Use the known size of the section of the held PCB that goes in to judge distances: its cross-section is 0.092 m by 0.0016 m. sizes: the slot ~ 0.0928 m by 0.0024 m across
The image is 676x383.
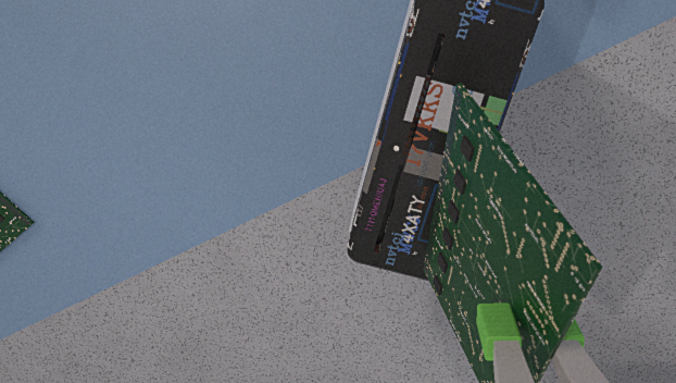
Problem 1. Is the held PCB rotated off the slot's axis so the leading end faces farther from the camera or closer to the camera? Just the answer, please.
closer
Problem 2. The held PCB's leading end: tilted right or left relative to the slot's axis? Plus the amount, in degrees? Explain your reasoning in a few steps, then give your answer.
Leading end at (438, 190)
50 mm back along its center line: (514, 319)
If it were straight, that would be at (446, 277)
The difference has a component of 71.6 px right
At about 3.77 px/mm, that's 71.6 / 3.77 = 19.0 mm
Its rear end leans asin(19.0 / 50) = 22° that way, so its leading end points left
=> left, 22 degrees
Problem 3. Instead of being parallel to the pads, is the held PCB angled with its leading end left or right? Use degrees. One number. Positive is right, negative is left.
-21
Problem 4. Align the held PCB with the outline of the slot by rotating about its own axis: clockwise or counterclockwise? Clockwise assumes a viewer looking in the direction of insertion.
clockwise
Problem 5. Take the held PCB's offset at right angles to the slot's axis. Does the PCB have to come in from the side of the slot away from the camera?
Yes
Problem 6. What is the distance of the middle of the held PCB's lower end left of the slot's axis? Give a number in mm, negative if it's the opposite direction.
-11.2
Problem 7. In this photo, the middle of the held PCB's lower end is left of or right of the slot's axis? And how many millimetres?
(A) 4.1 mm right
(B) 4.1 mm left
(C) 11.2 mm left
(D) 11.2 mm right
D
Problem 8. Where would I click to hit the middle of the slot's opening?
(406, 150)
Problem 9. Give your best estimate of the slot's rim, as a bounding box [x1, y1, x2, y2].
[374, 36, 443, 249]
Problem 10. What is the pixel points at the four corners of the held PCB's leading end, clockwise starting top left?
(454, 89), (459, 88), (427, 264), (423, 265)
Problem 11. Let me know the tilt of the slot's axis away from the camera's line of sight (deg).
22 degrees
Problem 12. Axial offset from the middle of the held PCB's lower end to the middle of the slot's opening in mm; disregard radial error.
24.9 mm
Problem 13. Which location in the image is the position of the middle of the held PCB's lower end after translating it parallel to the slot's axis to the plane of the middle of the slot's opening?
(436, 161)
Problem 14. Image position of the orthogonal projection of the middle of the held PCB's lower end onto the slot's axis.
(405, 178)
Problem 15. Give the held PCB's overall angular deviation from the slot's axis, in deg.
33 degrees
